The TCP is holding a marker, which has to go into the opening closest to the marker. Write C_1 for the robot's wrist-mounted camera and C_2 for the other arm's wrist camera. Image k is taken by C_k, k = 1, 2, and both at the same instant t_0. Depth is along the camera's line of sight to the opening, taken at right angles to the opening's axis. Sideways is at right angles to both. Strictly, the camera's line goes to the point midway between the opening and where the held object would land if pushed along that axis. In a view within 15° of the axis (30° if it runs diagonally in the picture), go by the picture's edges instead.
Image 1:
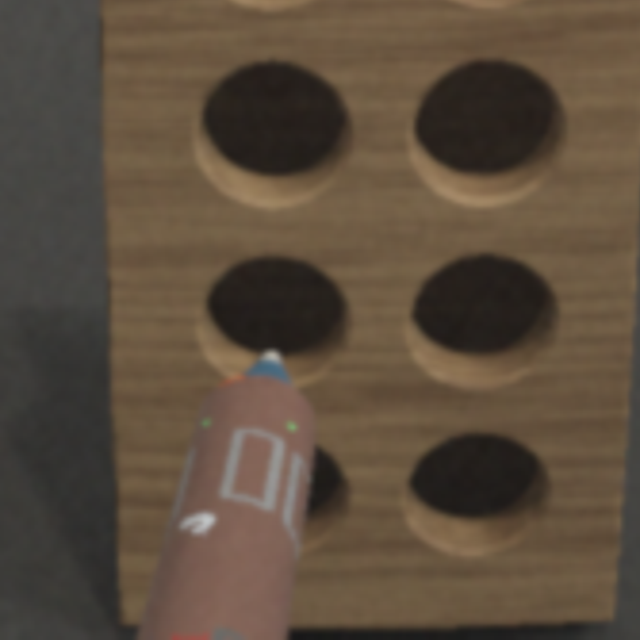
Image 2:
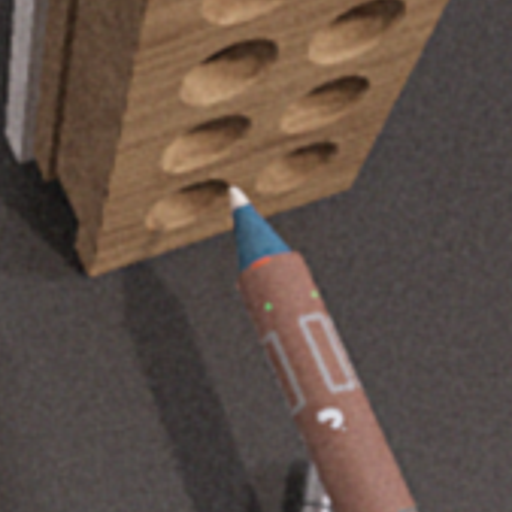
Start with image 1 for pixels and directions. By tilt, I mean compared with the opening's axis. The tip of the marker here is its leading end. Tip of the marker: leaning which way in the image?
Right
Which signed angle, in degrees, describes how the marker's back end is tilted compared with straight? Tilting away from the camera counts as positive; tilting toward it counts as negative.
-2°
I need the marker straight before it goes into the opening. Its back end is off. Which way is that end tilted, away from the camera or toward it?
Toward the camera.
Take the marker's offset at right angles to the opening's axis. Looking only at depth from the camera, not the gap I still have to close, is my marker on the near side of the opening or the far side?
It's on the near side.
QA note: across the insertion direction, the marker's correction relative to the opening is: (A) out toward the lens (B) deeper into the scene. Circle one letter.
B
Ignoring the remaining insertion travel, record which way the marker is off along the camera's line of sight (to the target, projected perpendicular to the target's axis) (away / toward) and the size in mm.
Toward, 1.3 mm
